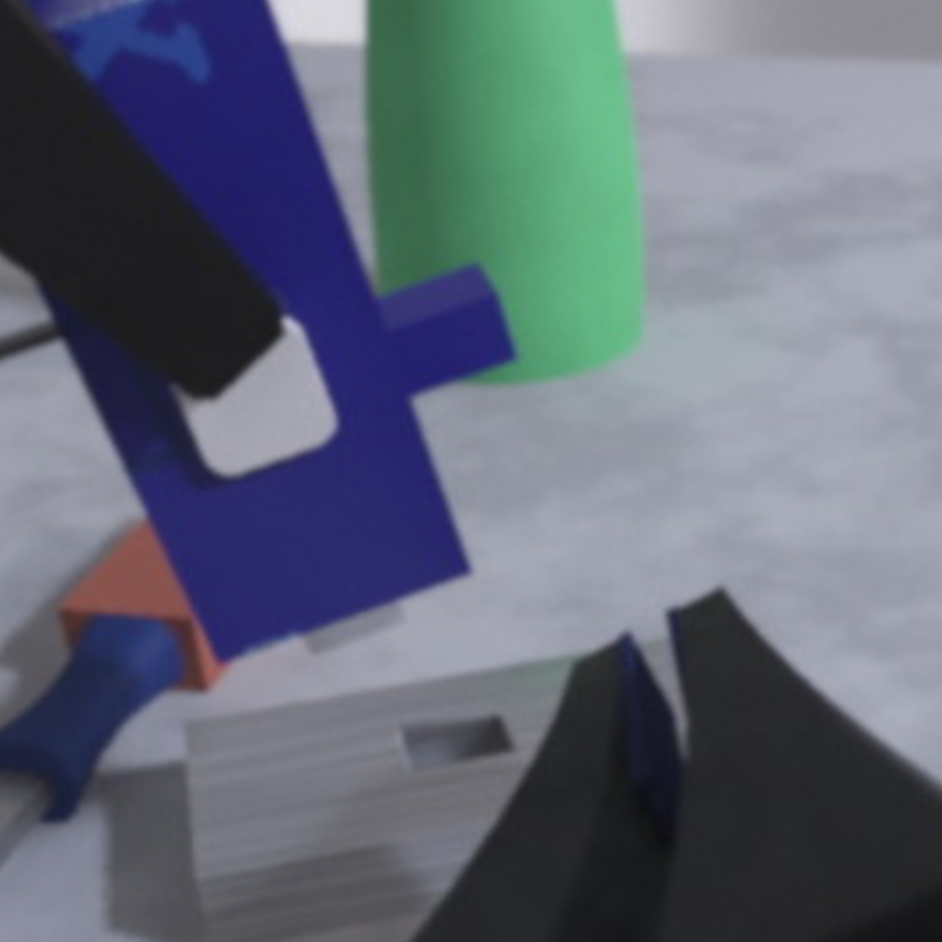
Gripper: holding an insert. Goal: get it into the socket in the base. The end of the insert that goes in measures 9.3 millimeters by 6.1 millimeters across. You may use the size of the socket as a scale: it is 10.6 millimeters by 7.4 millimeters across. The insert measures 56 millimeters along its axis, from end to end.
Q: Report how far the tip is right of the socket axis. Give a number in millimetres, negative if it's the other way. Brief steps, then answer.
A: Tip at [355, 623], socket at [456, 738]
Gap along the axis ≈ 18.4 mm
Pushed straight in, it lands at [379, 784]
Its miss has a component of 81.9 px left
Scale that way ≈ 10.02 px/mm
Offset = 81.9 / 10.02 = 8.2 mm
So: -8.2
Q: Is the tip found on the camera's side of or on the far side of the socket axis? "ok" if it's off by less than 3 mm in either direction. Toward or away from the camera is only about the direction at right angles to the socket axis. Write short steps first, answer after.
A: Tip at [355, 623], socket at [456, 738]
Gap along the axis ≈ 18.4 mm
Pushed straight in, it lands at [379, 784]
Its miss has a component of 35.1 px towards the camera
Scale that way ≈ 5.67 px/mm
Offset = 35.1 / 5.67 = 6.2 mm
So: Camera's side
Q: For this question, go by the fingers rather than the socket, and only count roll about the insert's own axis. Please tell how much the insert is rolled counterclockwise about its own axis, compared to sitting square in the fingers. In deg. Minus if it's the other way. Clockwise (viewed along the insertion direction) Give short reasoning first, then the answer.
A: Across its tip, its midline runs from [310, 640] to [400, 607]
Square in the fingers, that would run from [310, 640] to [400, 607]
So it's rolled about 0°
So: 0
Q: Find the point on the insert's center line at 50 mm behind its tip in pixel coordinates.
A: [131, 80]
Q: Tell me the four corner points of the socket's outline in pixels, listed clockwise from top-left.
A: [400, 728], [500, 710], [514, 748], [411, 767]
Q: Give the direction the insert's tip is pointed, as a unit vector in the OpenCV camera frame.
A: [0.25, 0.78, 0.57]
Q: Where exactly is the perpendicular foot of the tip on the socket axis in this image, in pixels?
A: [438, 581]
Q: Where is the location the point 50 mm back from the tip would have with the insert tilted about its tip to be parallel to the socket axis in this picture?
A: [269, 51]
